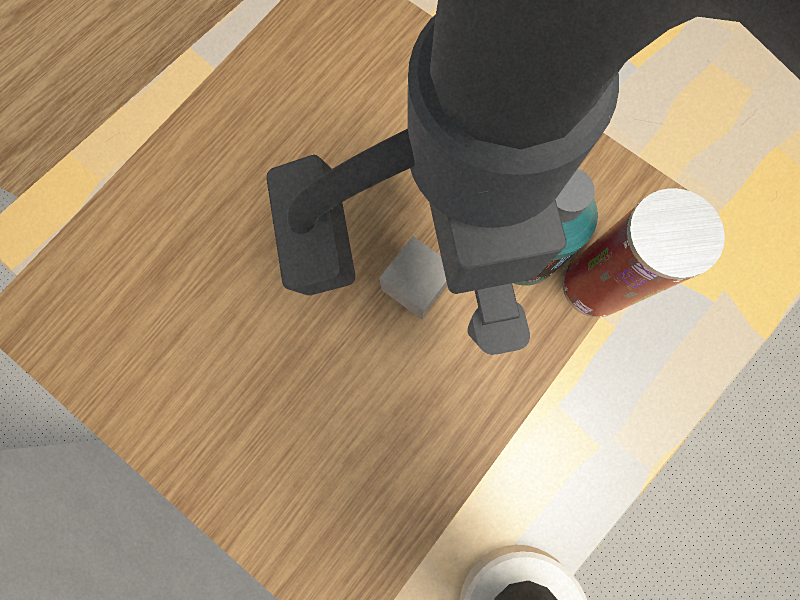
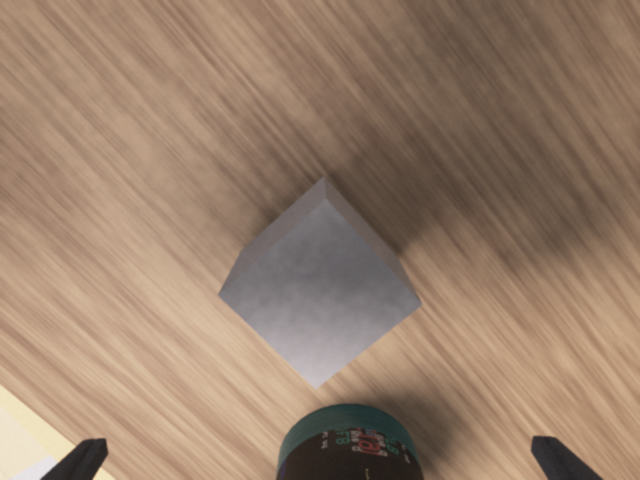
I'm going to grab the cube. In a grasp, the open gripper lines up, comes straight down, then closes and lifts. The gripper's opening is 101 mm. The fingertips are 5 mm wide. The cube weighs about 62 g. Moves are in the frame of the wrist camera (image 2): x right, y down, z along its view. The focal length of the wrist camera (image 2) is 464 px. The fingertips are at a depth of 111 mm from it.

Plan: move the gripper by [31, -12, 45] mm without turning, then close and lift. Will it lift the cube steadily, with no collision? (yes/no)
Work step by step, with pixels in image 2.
Open fingertips: [262, 351] and [563, 349]
Their height above the table: 23 mm
Way in: clear.
The fingers overlap it by 18 mm from their tips.
They only catch its edge, so the first finger pushes it aside.
Answer: no

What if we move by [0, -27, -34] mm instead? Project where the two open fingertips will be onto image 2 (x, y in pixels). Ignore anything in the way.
[16, 374] and [622, 371]

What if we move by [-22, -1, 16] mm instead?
[54, 414] and [424, 412]

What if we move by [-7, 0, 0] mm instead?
[80, 445] and [502, 442]

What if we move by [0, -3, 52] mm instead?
[176, 370] and [463, 368]
